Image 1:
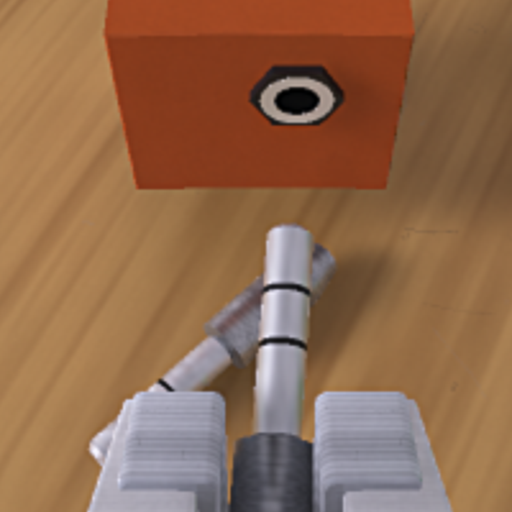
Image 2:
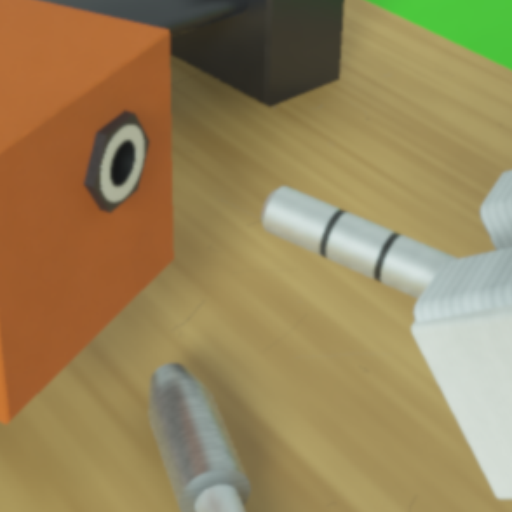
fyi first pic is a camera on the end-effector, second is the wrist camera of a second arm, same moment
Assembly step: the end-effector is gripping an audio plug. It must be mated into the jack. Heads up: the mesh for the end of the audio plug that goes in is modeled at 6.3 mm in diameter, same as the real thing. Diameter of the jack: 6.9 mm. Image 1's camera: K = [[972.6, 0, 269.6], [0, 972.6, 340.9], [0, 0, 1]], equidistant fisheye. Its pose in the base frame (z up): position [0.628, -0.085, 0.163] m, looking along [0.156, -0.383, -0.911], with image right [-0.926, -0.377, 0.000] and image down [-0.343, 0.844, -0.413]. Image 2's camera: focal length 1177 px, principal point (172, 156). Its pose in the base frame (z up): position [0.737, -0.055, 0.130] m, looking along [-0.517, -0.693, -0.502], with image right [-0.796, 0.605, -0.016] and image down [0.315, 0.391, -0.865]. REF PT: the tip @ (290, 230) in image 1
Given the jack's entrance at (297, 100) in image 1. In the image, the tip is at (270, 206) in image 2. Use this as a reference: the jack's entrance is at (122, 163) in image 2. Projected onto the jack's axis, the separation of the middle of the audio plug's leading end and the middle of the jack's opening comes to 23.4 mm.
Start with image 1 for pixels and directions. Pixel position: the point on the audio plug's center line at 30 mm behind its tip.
(275, 445)
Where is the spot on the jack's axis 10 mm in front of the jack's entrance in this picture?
(298, 154)
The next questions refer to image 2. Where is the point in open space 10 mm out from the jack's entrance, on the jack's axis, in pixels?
(185, 181)
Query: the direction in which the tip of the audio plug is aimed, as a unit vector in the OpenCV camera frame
[-0.82, -0.35, 0.45]
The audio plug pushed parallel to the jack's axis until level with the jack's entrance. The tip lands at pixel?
(118, 161)
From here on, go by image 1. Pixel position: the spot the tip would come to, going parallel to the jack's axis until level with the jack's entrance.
(289, 97)
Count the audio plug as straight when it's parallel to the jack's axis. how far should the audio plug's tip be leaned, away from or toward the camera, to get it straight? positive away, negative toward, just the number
+5°
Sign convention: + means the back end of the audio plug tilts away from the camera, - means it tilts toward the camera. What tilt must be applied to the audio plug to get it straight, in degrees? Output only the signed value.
-5
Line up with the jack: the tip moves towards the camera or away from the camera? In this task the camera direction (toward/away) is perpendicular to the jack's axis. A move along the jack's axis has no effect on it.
Away
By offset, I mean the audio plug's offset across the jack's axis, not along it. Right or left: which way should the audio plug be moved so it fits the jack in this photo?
right
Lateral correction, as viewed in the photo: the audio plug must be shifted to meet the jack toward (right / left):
Right
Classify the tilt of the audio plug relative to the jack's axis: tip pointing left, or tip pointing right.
Right
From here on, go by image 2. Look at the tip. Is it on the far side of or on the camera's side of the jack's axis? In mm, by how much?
Camera's side, 1 mm
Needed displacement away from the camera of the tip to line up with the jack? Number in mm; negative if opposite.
1
